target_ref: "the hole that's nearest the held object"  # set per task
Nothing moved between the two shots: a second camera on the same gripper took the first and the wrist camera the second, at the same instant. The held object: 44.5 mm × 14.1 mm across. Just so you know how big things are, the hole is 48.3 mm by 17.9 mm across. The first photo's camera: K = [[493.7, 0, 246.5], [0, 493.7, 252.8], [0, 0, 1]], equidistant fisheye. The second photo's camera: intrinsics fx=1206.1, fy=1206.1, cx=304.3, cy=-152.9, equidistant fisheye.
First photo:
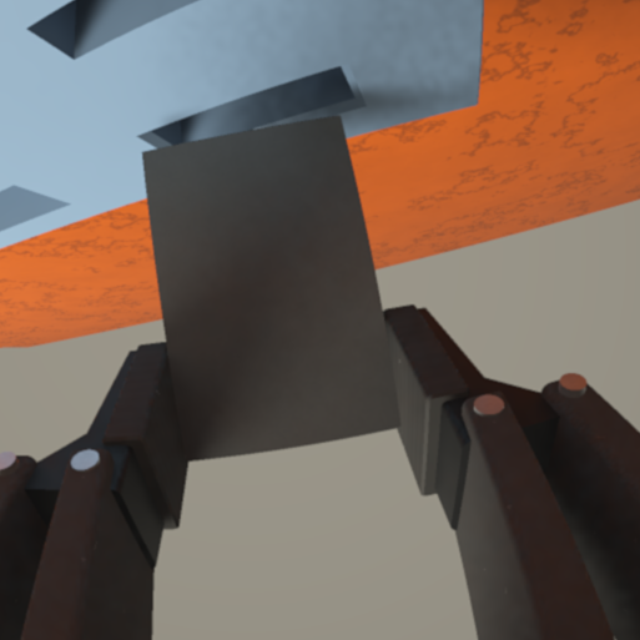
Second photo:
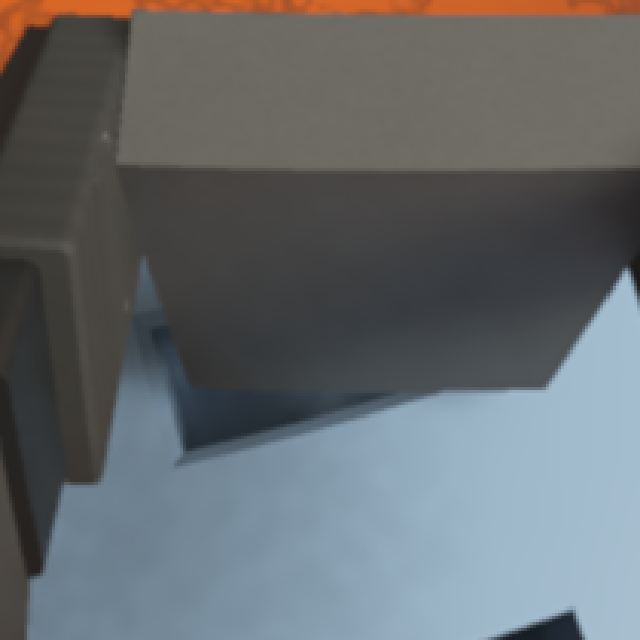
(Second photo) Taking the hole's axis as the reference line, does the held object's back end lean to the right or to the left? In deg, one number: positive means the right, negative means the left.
-1

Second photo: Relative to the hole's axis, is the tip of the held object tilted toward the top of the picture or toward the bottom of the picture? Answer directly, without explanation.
down

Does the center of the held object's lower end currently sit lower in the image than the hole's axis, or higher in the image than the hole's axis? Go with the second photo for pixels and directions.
lower

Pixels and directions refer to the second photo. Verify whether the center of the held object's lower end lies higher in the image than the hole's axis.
no

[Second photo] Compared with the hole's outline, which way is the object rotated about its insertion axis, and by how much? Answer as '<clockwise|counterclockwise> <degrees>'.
clockwise 18

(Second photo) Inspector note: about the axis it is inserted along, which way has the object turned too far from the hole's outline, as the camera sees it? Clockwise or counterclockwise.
clockwise
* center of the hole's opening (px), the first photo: (253, 118)
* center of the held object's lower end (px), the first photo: (243, 143)
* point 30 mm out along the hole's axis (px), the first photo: (273, 238)
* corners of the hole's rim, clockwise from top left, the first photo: (147, 136), (341, 70), (357, 105), (184, 158)
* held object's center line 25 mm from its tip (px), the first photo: (261, 248)
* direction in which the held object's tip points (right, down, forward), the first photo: [-0.16, -0.97, 0.17]
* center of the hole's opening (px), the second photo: (341, 340)
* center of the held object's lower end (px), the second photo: (368, 340)
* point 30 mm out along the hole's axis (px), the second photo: (351, 273)
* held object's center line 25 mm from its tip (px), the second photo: (378, 274)
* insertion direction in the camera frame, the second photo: [-0.01, 0.61, 0.79]
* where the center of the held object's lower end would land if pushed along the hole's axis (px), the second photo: (365, 353)
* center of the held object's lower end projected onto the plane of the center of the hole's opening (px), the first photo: (239, 117)
